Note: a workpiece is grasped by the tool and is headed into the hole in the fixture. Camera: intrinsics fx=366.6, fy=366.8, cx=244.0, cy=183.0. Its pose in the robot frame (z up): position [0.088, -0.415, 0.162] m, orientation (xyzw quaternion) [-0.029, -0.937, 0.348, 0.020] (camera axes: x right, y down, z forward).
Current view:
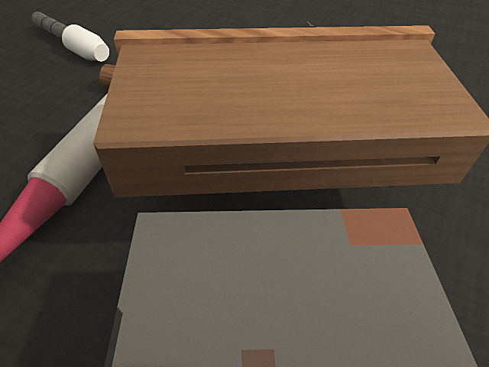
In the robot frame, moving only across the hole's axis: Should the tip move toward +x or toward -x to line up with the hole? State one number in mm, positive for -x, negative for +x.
9.8
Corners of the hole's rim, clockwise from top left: [183, 165], [440, 156], [435, 164], [184, 174]
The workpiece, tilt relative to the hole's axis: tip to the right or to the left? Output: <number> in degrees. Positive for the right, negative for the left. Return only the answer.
1.3
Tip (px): [273, 211]
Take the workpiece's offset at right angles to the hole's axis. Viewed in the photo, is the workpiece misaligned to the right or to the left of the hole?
Left
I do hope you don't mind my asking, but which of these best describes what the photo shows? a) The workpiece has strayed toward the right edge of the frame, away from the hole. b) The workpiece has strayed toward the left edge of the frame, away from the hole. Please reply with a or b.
b
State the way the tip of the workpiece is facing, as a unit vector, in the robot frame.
[-0.04, -1.00, -0.06]
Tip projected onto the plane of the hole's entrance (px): [268, 173]
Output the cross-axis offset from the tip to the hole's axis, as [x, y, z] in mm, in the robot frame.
[-9.8, 0.0, 2.0]
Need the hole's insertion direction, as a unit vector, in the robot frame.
[0.00, -1.00, 0.00]
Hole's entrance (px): [313, 165]
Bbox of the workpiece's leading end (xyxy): [145, 207, 400, 214]
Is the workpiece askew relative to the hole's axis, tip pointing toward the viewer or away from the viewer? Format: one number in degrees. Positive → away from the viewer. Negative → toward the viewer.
3.6
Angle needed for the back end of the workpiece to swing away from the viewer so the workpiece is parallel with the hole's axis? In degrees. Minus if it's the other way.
3.6
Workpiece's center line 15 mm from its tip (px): [281, 278]
